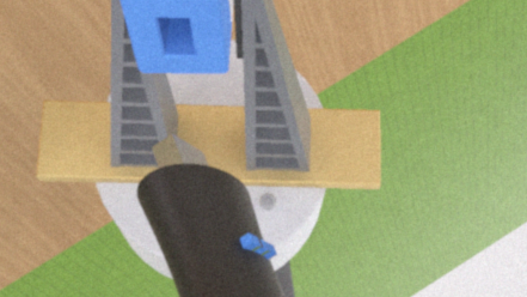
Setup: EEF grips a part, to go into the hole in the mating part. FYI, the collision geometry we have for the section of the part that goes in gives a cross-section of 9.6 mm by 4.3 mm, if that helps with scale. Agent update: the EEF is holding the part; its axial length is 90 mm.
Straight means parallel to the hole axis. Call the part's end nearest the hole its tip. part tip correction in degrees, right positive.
21.8

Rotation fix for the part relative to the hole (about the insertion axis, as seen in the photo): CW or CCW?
CW

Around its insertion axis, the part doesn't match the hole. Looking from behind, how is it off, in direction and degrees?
Counter-clockwise by 27.8°

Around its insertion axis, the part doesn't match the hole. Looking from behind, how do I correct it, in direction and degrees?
Clockwise by 27.8°

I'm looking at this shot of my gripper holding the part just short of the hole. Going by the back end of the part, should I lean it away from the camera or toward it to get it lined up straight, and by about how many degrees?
Away from the camera, 5.0°

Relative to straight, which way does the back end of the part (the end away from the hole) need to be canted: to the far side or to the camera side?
Far side

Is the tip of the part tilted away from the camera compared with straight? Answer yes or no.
yes

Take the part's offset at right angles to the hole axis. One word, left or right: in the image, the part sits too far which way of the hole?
right

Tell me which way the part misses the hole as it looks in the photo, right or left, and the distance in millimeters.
Right, 2.1 millimeters

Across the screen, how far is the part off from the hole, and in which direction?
2.1 mm to the right
